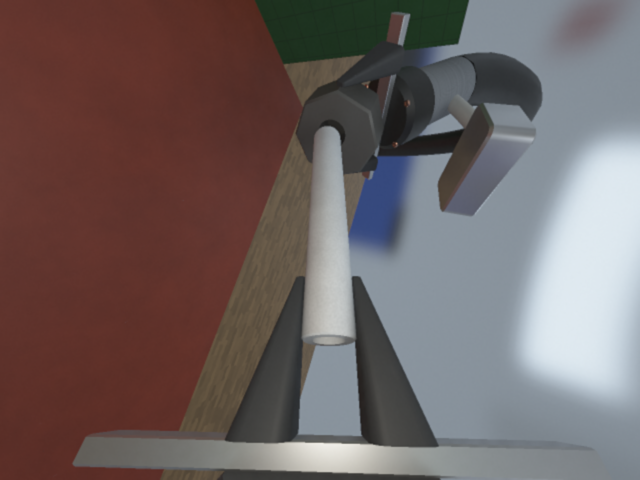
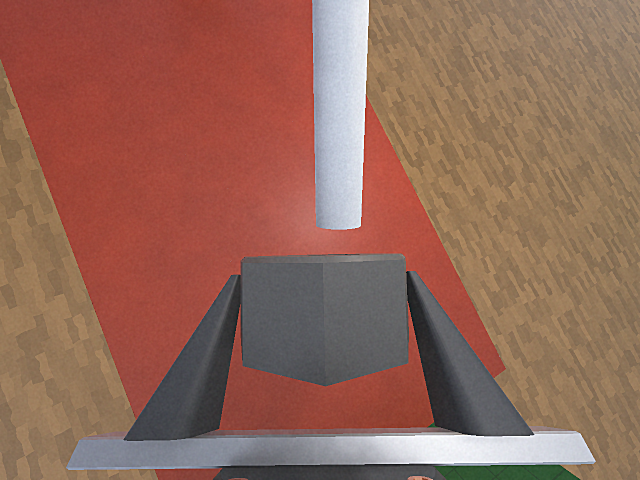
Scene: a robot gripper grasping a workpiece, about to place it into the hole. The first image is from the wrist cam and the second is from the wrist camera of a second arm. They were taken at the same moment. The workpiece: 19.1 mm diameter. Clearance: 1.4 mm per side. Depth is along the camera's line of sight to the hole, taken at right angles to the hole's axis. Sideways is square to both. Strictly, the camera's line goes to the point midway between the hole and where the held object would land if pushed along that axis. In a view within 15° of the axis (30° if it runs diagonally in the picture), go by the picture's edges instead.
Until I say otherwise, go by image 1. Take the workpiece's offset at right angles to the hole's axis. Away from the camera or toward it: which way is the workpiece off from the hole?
toward

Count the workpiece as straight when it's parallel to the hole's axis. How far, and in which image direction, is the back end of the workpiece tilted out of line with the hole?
15° to the right

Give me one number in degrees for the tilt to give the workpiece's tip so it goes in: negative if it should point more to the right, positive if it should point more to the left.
-15°

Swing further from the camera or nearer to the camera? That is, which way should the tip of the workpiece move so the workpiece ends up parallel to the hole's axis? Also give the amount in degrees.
9 degrees nearer

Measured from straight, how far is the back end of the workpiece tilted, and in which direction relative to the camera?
9°, toward the camera
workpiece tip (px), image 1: (327, 139)
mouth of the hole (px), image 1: (331, 134)
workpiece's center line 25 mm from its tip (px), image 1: (327, 158)
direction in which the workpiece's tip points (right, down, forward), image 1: [0.02, -0.80, 0.60]
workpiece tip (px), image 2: (338, 225)
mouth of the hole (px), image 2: (333, 254)
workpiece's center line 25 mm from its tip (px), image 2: (338, 163)
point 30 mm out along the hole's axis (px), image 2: (331, 185)
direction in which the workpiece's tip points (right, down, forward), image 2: [0.01, 0.97, 0.25]
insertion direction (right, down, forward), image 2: [0.02, 1.00, -0.06]
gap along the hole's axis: 12.7 mm
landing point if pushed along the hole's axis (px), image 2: (339, 254)
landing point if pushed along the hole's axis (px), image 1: (332, 131)

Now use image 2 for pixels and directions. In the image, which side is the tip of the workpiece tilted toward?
Left

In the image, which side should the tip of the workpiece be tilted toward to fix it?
Right
